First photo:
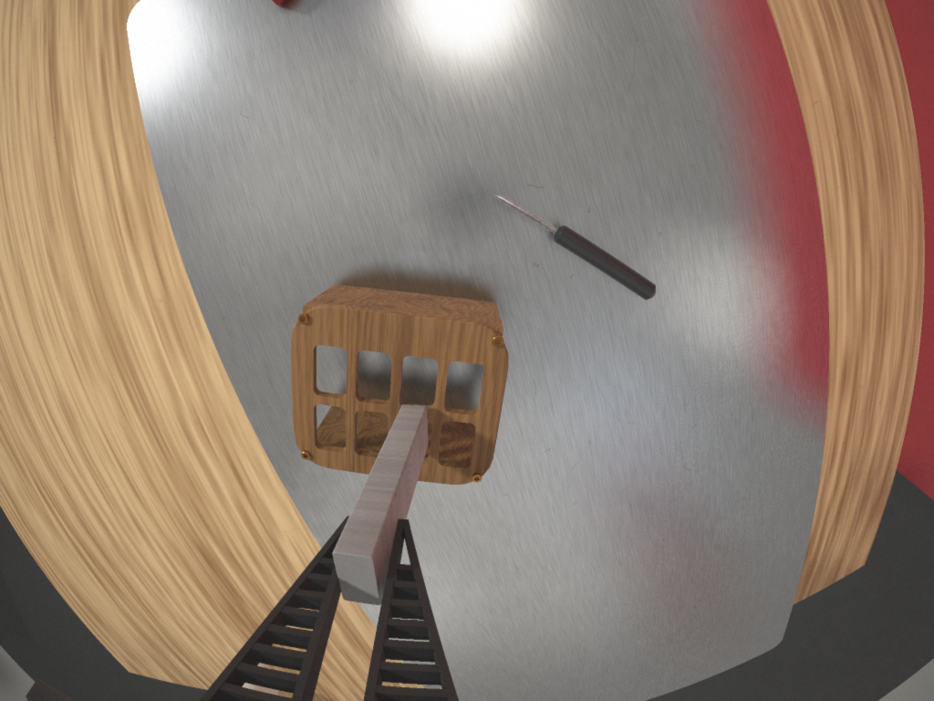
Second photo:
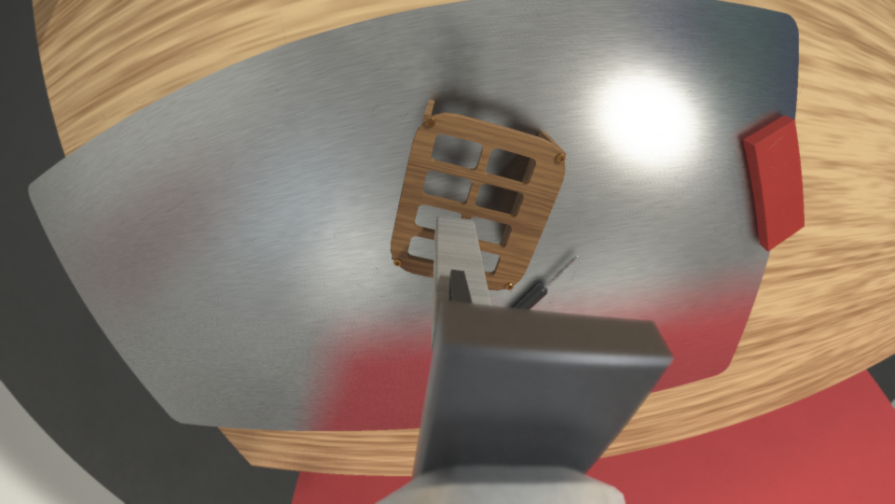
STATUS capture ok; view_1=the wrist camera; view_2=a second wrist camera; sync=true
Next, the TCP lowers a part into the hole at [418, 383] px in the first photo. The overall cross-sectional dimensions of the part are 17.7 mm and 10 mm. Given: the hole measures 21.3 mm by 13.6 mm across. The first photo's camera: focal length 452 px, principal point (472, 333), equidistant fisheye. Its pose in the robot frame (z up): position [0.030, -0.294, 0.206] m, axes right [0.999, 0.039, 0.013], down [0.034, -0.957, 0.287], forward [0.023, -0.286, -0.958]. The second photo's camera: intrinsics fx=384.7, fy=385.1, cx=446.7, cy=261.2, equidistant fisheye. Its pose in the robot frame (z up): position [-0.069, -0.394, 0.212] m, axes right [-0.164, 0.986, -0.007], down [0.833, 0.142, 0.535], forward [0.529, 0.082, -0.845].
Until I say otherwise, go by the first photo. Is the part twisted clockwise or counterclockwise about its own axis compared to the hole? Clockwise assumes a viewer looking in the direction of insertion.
counterclockwise
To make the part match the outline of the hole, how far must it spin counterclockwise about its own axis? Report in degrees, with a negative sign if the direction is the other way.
-6
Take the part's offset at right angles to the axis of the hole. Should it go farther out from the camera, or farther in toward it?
Farther in toward the camera, 16.8 mm.
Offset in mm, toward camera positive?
-16.8 mm
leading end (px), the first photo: (415, 425)
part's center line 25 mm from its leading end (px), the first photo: (402, 458)
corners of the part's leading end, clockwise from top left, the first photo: (401, 404), (427, 405), (428, 445), (403, 444)
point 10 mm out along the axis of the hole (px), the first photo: (415, 394)
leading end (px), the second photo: (454, 227)
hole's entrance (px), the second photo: (488, 232)
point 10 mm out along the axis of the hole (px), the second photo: (490, 243)
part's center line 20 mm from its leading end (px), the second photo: (455, 245)
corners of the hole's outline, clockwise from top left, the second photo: (471, 215), (513, 225), (504, 249), (463, 239)
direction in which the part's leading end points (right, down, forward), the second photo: [-0.02, -0.47, 0.88]
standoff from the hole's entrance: 2.0 mm
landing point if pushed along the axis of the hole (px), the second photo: (454, 225)
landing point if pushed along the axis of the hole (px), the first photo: (415, 423)
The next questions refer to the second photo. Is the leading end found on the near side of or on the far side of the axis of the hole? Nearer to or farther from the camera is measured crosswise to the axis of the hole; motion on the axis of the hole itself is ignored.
near side
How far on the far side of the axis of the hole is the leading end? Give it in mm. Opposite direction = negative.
-5.9
